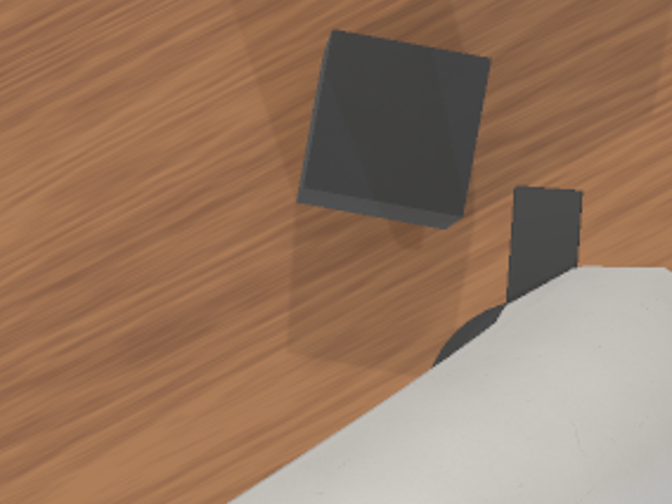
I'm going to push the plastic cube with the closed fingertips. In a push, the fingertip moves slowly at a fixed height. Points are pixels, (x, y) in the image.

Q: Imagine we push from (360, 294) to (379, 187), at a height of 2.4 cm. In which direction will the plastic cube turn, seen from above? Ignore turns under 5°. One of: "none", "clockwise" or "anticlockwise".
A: none
